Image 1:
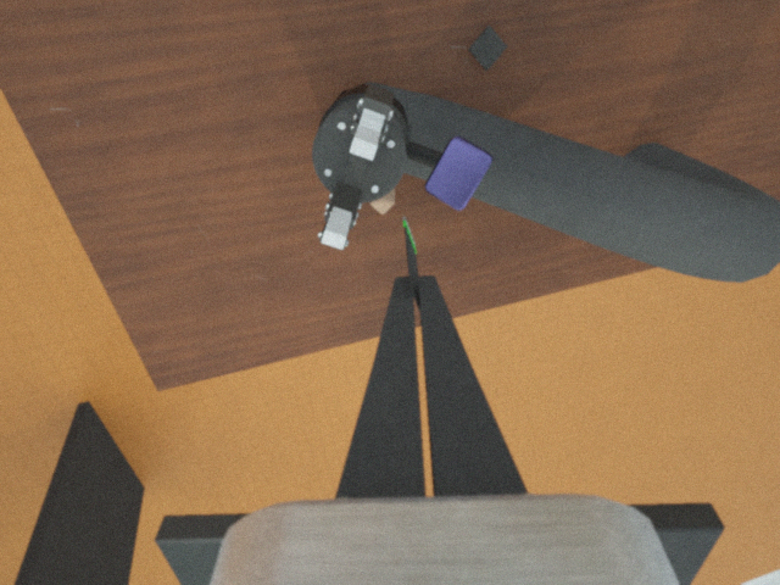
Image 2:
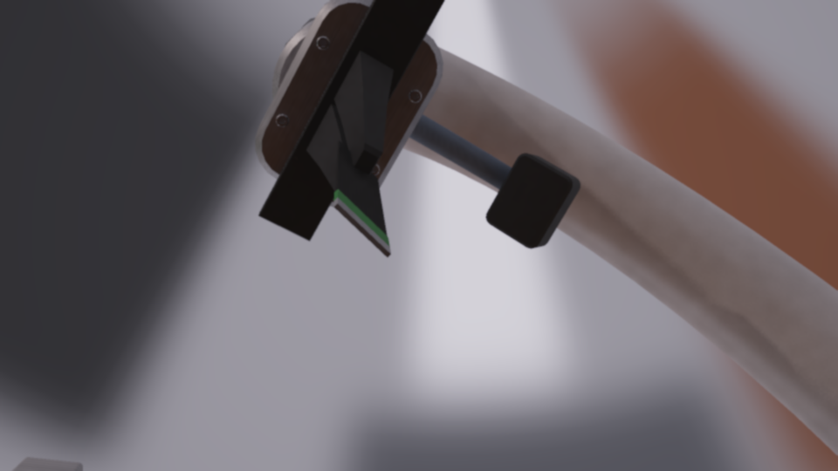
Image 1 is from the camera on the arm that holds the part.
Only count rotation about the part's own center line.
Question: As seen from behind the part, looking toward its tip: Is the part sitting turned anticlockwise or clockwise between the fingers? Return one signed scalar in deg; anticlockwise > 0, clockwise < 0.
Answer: 17
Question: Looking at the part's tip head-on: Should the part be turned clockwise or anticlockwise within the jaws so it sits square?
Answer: anticlockwise
